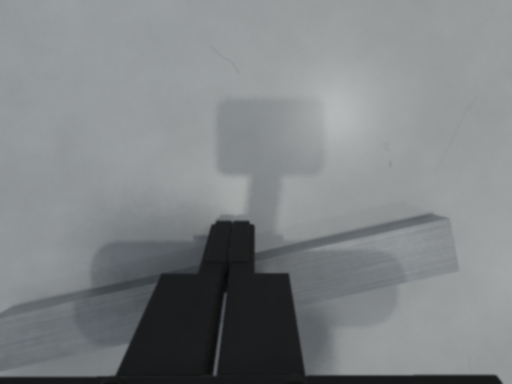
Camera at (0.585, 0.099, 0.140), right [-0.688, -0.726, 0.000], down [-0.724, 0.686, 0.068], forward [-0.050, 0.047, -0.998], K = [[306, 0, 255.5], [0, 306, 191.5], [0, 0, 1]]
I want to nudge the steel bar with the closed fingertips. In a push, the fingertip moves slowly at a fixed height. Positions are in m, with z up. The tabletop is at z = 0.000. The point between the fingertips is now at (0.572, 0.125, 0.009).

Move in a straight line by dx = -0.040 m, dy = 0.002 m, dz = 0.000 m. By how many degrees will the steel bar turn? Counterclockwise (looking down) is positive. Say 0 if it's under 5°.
-18
